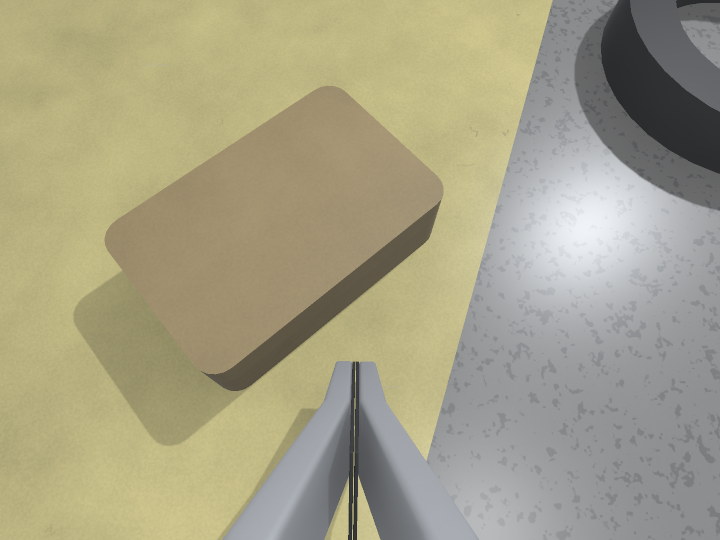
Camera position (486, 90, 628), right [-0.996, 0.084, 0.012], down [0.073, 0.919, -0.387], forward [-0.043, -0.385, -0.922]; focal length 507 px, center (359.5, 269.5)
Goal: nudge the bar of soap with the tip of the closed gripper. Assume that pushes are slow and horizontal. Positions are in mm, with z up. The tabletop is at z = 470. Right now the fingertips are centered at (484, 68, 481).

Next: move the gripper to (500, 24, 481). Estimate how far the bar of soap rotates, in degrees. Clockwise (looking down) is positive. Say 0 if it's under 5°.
0

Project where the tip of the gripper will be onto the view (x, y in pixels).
(294, 259)

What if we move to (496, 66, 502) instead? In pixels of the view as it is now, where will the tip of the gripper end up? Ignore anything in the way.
(306, 382)

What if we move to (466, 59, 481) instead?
(415, 361)
